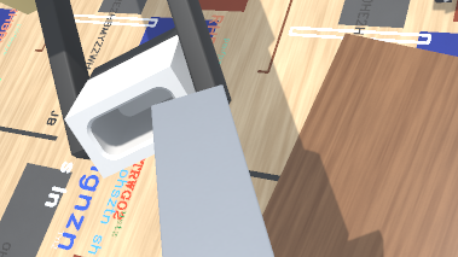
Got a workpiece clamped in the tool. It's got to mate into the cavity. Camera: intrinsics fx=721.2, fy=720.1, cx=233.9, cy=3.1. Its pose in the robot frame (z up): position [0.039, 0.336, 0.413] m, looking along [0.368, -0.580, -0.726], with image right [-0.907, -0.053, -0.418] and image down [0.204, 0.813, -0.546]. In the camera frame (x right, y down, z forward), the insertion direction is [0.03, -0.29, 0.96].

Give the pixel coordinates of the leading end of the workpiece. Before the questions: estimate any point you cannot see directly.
(189, 103)
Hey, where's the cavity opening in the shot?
(135, 123)
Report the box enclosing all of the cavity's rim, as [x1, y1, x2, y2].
[85, 85, 186, 160]
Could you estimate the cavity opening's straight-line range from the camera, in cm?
15.7 cm
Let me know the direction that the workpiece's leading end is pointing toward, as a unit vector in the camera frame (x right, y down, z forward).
[-0.14, -0.32, 0.94]
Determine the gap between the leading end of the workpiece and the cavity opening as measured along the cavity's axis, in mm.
5.8 mm
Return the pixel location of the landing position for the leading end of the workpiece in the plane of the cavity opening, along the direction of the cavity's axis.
(192, 92)
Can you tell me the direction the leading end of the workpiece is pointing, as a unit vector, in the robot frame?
[0.41, -0.79, -0.45]
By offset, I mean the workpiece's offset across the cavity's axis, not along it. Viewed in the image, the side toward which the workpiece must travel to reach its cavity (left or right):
Left
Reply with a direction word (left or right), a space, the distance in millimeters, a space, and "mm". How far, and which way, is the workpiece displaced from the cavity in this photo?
right 9.5 mm
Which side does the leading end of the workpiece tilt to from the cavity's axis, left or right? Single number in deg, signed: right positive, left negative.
-10
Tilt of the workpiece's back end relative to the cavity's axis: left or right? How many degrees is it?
right, 10 degrees
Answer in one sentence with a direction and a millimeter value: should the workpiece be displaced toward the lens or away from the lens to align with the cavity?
It should be displaced 10.7 mm away from the lens.
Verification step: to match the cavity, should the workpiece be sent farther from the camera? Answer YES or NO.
YES
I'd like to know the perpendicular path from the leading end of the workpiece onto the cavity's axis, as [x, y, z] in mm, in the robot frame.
[13.4, 4.9, -0.6]
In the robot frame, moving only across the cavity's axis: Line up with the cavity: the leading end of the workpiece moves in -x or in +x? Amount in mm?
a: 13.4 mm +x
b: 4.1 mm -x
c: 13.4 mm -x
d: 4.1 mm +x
a
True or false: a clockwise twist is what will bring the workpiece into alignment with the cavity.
False
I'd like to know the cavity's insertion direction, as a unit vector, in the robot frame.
[0.26, -0.79, -0.55]
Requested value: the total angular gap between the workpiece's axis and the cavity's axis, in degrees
10 degrees
